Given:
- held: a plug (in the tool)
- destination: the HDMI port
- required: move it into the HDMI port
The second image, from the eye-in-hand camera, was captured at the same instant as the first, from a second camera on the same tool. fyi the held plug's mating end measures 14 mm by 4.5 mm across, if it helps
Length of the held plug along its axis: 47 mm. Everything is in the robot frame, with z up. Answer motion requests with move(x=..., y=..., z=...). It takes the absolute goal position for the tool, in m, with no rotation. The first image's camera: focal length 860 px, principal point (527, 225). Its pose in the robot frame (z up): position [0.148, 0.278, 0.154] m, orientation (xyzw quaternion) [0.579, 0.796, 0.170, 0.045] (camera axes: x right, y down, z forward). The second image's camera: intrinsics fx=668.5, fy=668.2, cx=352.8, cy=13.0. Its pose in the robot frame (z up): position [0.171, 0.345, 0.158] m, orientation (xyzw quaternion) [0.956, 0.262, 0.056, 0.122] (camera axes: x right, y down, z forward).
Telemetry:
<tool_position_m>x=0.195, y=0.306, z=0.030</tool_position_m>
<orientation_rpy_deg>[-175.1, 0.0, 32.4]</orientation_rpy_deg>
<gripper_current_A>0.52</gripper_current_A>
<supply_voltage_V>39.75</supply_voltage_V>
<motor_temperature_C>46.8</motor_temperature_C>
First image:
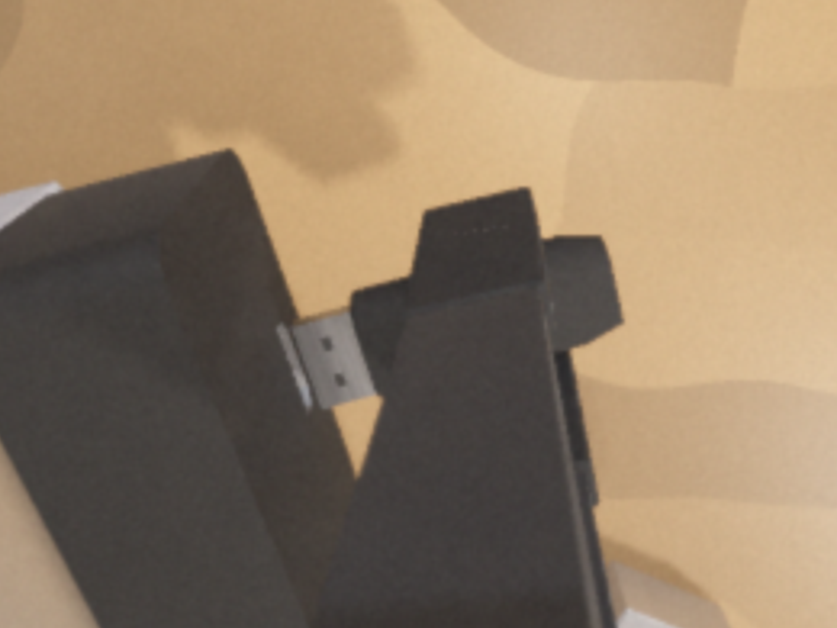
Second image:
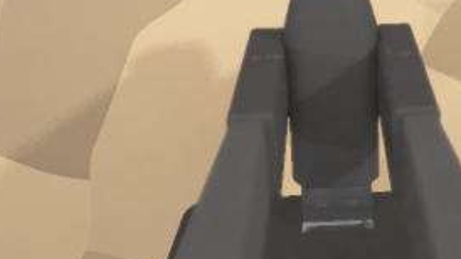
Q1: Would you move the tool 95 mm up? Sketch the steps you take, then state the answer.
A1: Now at x=0.195, y=0.306, z=0.030
Move by x=0.000, y=0.000, z=0.095
x: 0.195 + 0.000 = 0.195
y: 0.306 + 0.000 = 0.306
z: 0.030 + 0.095 = 0.125
=> move(x=0.195, y=0.306, z=0.125)
